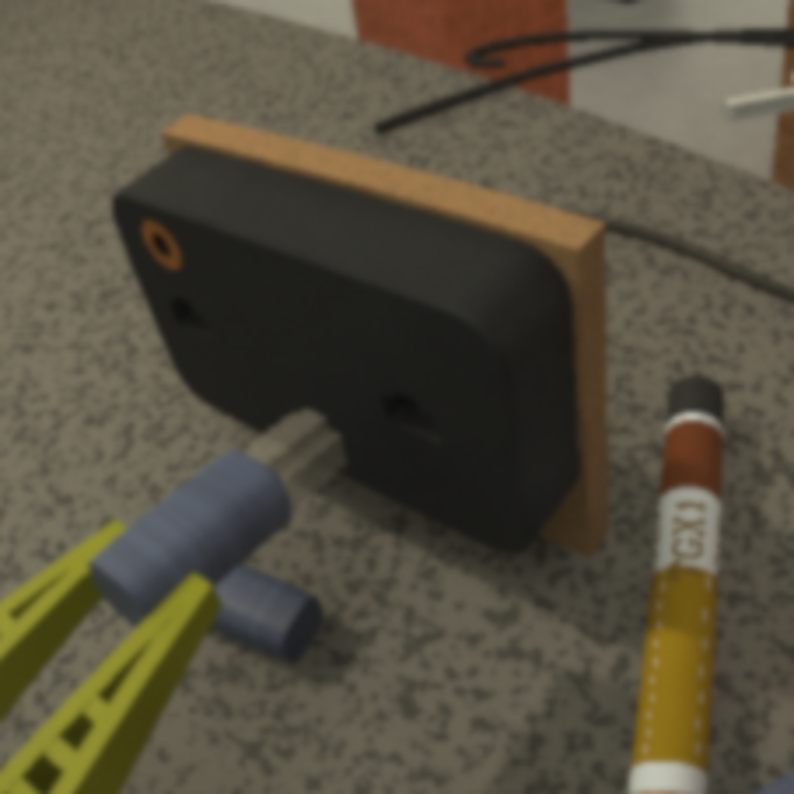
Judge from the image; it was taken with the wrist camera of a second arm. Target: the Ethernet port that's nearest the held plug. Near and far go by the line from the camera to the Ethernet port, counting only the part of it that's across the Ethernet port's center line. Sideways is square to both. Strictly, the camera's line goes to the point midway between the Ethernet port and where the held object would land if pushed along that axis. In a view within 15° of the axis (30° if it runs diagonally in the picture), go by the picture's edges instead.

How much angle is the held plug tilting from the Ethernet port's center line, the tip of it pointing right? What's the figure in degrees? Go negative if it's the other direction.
6

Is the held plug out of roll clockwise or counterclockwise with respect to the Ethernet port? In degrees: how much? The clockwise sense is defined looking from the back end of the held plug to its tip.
1° counterclockwise

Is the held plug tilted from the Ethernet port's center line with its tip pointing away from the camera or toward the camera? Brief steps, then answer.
If it were straight, the held plug would be seen about 66° from end-on
It's seen about 60° from end-on
Its back end leans 66 - 60 = 6° toward the camera, so its tip points away from the camera
So: Away

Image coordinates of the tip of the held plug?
(320, 437)

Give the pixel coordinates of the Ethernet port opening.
(409, 418)

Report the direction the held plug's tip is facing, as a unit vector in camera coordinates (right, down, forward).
[0.51, -0.52, 0.68]

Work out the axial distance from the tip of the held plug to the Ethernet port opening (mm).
13.0

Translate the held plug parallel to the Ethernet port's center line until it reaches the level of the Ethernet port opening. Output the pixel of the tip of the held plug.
(366, 391)

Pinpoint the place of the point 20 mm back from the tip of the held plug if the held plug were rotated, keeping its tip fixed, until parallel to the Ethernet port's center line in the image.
(246, 514)

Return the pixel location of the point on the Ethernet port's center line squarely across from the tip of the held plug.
(365, 466)
